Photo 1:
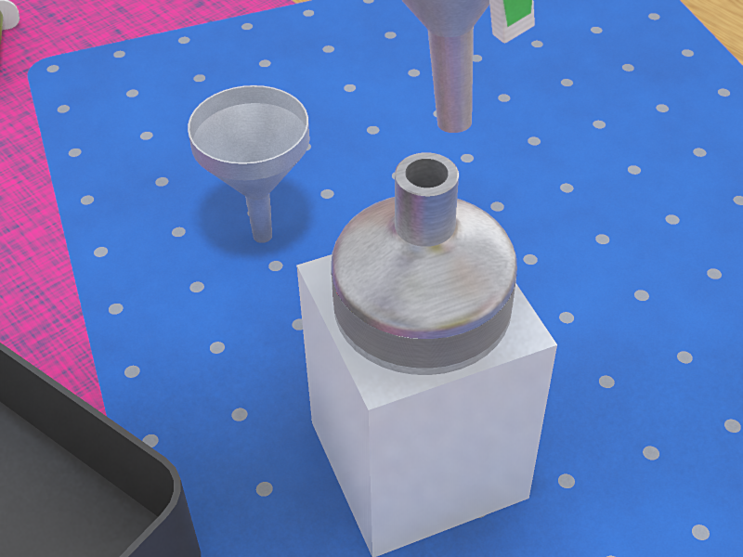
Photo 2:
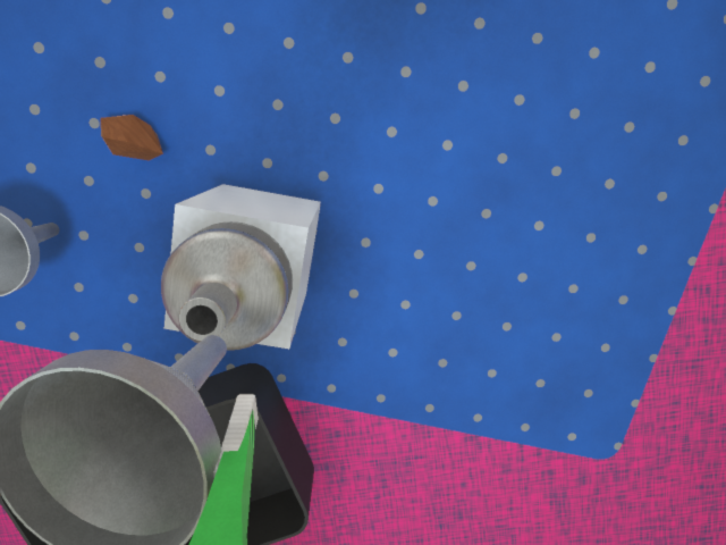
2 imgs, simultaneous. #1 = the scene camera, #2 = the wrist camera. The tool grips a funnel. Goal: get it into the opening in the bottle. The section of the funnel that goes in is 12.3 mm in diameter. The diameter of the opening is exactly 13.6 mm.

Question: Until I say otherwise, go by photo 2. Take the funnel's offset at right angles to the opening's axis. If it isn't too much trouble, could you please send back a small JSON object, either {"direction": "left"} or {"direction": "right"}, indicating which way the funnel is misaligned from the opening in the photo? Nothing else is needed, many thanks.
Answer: {"direction": "right"}

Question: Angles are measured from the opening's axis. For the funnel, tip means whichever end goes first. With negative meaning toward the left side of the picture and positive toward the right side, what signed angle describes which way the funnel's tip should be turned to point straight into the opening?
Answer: -7°

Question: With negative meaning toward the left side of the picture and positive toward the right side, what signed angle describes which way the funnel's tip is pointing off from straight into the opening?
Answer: +7°

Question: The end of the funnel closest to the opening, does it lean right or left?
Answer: It leans right.
